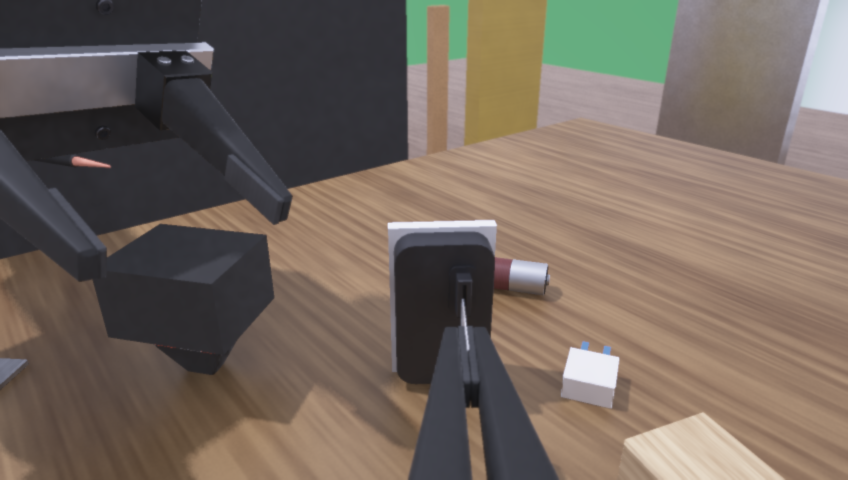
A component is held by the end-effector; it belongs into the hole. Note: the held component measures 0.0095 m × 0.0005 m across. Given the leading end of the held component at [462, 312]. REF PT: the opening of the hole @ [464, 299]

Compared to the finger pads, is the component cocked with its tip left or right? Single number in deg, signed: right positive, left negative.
0
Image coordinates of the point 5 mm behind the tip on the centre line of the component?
[463, 321]
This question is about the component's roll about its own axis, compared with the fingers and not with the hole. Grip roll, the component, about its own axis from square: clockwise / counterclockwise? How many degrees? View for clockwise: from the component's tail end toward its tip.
0°
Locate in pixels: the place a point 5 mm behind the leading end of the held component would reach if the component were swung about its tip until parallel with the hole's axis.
[464, 321]
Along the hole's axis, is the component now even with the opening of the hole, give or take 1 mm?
No
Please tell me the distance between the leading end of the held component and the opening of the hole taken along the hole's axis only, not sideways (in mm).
7.7 mm
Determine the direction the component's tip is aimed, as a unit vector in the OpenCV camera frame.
[0.00, -0.43, 0.90]
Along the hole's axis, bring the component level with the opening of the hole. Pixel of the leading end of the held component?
[459, 299]
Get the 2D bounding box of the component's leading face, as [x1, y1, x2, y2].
[461, 299, 463, 325]
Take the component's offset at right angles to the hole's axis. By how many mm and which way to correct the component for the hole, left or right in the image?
1.6 mm right
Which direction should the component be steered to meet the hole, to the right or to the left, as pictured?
It should be steered to the right.
